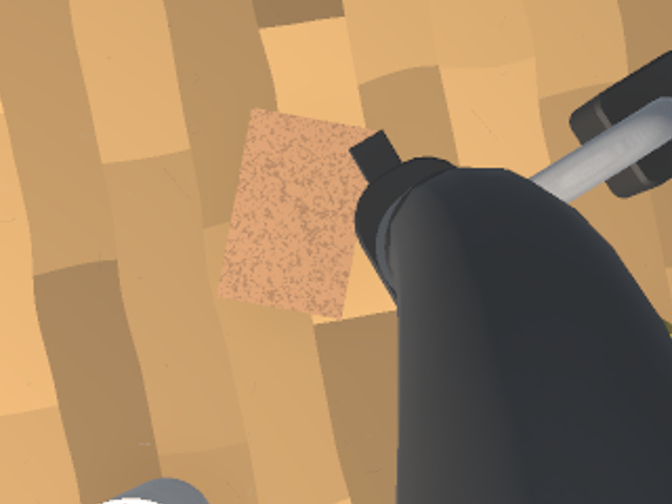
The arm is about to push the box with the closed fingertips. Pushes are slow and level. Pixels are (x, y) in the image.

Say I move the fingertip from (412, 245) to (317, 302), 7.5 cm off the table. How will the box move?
It slides, and turns clockwise by about 25° (seen from above).
